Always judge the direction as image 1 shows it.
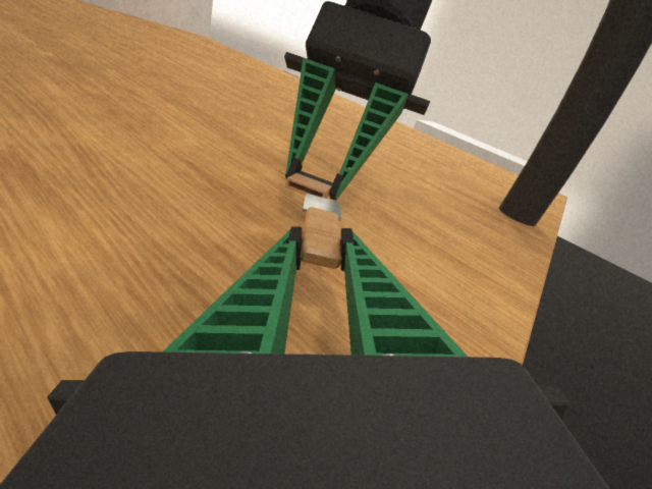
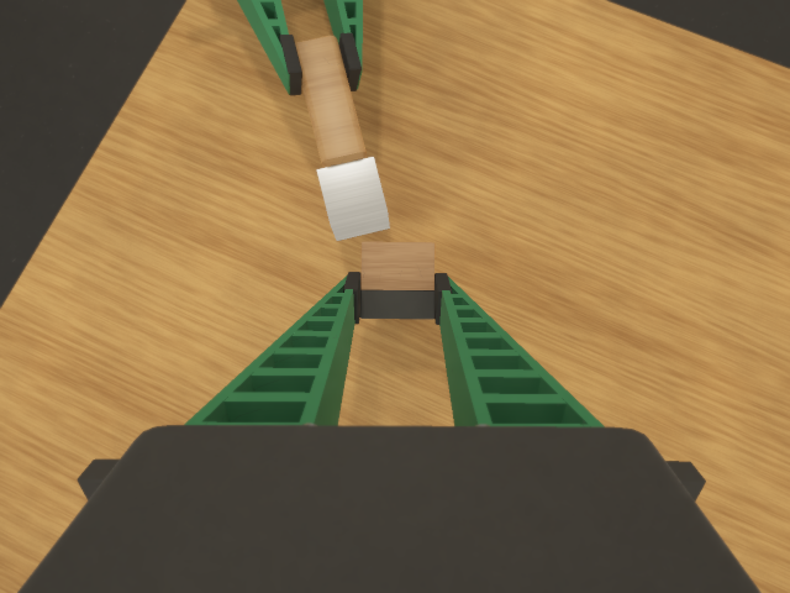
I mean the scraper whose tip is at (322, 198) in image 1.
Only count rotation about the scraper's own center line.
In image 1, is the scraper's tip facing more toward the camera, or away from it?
away
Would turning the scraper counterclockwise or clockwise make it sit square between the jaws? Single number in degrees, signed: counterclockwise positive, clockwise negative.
13
